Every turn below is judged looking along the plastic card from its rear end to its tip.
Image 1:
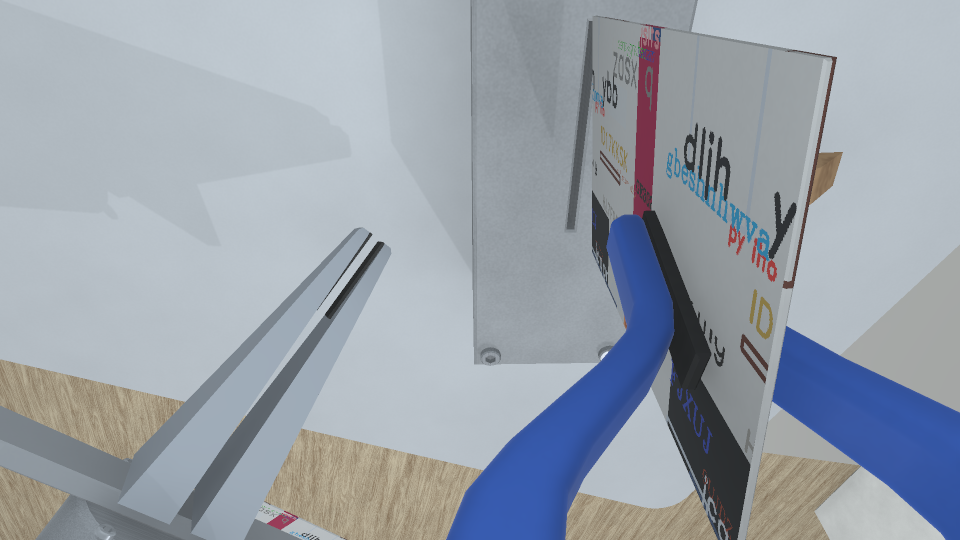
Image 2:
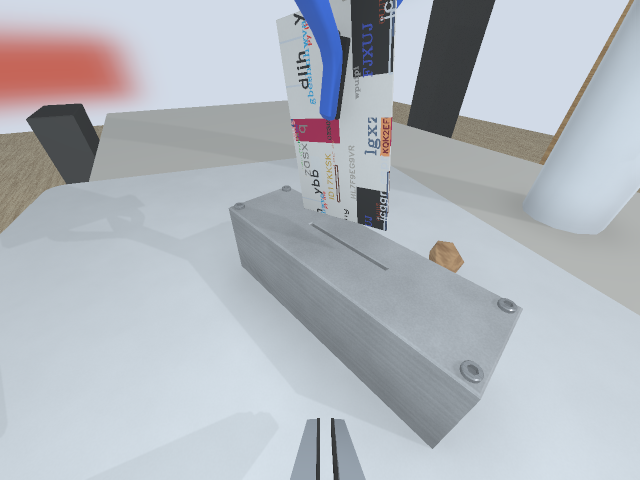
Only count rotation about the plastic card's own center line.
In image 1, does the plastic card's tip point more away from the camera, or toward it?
Away

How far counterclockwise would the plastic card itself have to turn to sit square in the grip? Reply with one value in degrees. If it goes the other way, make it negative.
-5

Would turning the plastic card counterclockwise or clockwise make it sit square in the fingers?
Clockwise
